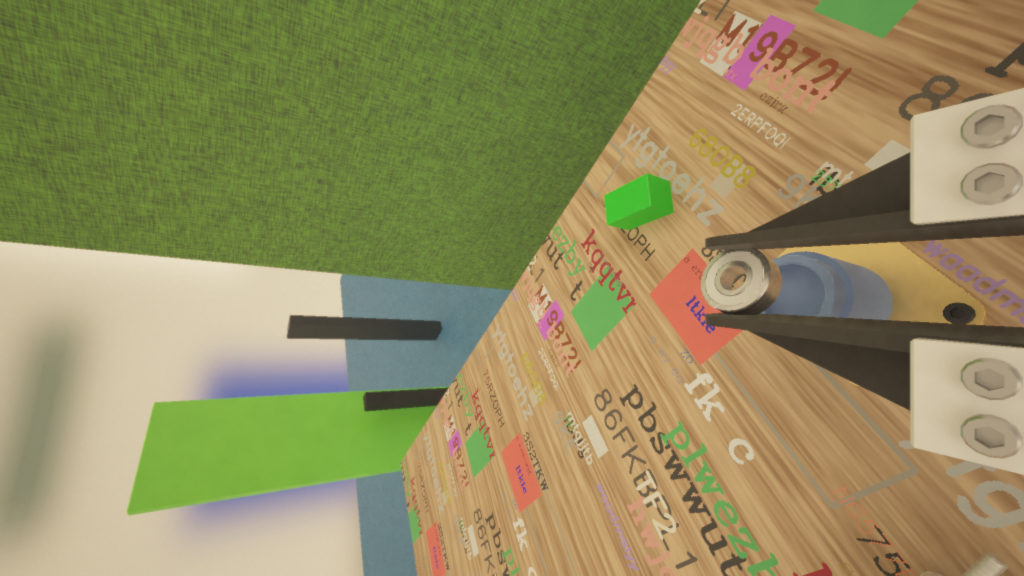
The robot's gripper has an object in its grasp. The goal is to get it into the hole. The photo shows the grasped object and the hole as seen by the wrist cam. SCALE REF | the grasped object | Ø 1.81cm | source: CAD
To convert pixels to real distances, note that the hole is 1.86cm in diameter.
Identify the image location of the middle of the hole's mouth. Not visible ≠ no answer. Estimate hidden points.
(788, 293)
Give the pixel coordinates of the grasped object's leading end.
(744, 285)
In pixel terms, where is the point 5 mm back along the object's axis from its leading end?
(734, 279)
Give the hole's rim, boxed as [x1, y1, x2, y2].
[757, 264, 823, 323]
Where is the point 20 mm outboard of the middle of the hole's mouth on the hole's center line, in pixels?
(755, 288)
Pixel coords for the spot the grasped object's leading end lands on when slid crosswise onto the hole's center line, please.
(738, 285)
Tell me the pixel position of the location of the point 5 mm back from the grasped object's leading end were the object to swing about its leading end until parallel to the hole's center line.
(734, 283)
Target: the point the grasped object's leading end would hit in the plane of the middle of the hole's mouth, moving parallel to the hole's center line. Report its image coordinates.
(795, 293)
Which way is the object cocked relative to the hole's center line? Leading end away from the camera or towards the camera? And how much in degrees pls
3.1° towards
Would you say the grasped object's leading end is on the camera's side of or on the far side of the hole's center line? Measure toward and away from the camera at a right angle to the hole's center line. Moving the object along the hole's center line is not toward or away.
Camera's side
